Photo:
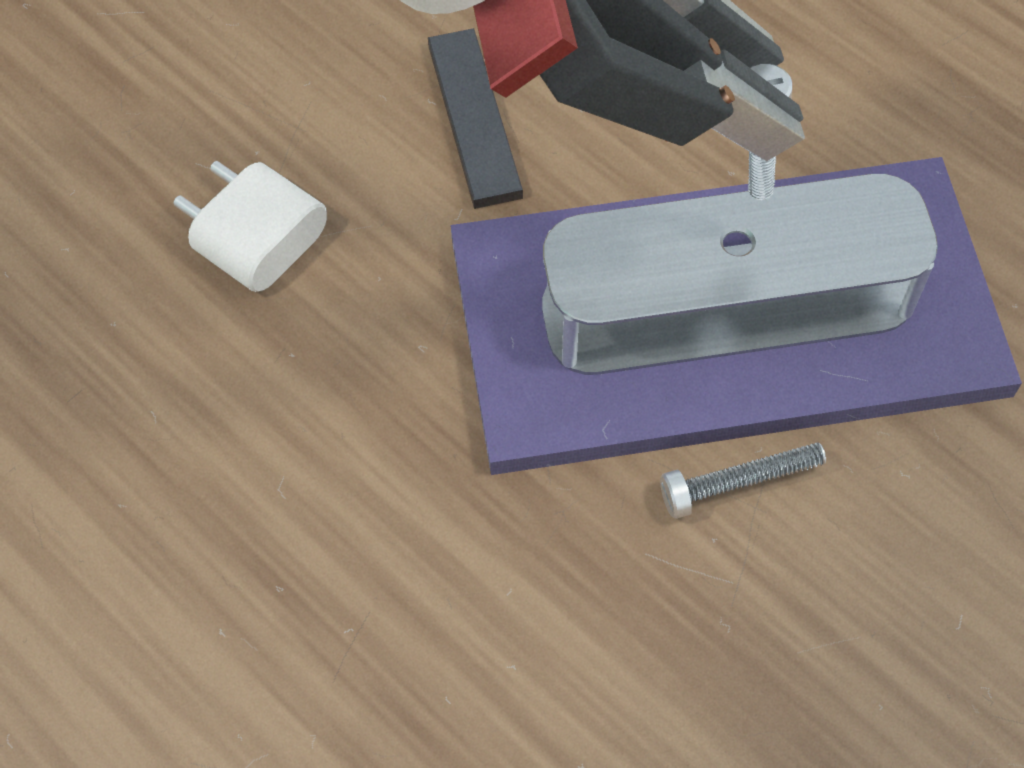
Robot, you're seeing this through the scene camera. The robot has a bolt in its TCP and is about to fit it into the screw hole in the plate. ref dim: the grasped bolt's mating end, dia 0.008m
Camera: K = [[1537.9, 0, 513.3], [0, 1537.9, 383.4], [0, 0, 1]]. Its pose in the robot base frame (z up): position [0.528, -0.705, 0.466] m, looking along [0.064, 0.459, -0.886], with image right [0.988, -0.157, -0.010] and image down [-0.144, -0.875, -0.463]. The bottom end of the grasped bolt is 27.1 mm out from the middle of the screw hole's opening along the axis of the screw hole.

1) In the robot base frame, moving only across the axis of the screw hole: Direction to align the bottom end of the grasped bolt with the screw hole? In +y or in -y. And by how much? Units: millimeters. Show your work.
Move right ≈ -3.6 mm, along [0.92, -0.40, 0.00]
Move away from the camera ≈ -2.1 mm, along [0.40, 0.92, 0.00]
y: -3.6 × -0.4 + -2.1 × 0.92 = -0.5 mm
So: -y, 0.5 mm
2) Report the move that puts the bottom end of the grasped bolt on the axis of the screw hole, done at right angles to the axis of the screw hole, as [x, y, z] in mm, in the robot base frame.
[-4.2, -0.5, 0.0]
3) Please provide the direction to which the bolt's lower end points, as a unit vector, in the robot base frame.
[0.12, 0.01, -0.99]
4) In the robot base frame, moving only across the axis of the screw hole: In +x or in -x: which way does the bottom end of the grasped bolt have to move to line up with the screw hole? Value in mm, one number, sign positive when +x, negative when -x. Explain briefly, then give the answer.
Move right ≈ -3.6 mm, along [0.92, -0.40, 0.00]
Move away from the camera ≈ -2.1 mm, along [0.40, 0.92, 0.00]
x: -3.6 × 0.92 + -2.1 × 0.4 = -4.2 mm
So: -4.2
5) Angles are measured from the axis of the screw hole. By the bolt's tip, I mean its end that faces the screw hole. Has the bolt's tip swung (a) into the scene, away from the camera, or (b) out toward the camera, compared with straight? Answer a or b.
a
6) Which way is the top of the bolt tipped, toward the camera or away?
toward
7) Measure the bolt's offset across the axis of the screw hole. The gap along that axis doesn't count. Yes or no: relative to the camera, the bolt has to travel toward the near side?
Yes
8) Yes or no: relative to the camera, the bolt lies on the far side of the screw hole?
Yes
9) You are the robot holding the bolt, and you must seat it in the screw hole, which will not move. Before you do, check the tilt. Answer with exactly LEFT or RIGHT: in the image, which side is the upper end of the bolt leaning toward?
LEFT
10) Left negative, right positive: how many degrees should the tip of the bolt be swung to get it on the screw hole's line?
-6°
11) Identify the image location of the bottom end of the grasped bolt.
(761, 190)
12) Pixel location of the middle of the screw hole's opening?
(737, 241)
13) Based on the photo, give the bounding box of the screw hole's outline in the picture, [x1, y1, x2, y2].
[723, 228, 752, 253]
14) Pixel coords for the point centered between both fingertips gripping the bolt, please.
(768, 97)
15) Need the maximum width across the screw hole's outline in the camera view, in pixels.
30 px
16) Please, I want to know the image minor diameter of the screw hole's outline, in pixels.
25 px
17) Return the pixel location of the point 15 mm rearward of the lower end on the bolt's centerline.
(762, 162)
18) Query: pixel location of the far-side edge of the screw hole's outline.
(740, 229)
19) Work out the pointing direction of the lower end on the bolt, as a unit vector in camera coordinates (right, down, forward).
[0.13, 0.44, 0.89]
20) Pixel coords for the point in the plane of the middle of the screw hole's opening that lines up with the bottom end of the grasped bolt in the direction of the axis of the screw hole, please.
(750, 238)
